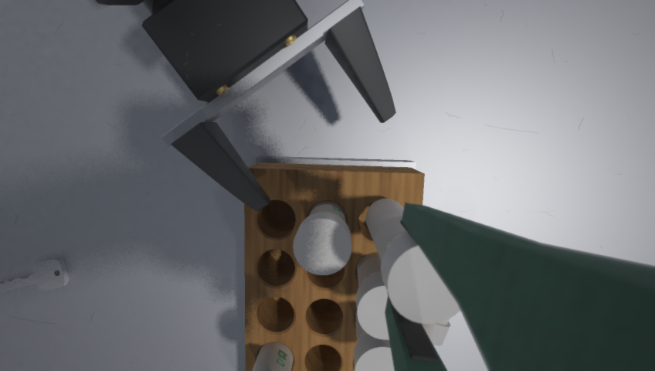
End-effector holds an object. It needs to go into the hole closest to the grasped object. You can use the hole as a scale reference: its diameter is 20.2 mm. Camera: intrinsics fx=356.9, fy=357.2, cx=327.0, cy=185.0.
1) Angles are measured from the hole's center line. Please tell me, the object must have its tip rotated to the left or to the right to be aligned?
To the right.

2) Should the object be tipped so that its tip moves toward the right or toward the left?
Its tip should move toward the right.

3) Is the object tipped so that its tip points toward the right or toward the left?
Its tip points toward the left.

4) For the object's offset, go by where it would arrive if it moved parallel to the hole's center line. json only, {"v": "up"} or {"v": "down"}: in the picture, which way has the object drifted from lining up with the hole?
{"v": "up"}

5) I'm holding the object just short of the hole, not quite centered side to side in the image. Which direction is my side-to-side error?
Rightward.

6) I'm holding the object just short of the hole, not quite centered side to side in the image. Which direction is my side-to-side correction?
Leftward.
